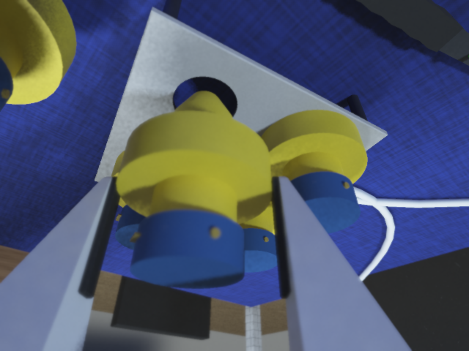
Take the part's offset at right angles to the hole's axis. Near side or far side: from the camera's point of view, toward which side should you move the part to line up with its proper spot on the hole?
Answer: Far side

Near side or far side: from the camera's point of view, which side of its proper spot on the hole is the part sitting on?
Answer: Near side

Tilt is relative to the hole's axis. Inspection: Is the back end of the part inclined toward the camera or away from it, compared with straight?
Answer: The back end is inclined 4° away from the camera.

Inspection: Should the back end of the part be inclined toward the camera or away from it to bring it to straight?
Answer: The back end should be inclined 4° toward the camera.

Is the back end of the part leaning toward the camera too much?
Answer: No
